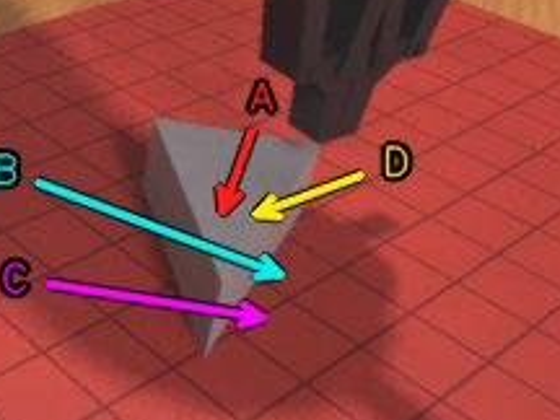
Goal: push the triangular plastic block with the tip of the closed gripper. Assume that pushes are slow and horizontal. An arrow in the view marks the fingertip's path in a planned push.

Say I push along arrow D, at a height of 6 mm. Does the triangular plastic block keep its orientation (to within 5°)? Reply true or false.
true
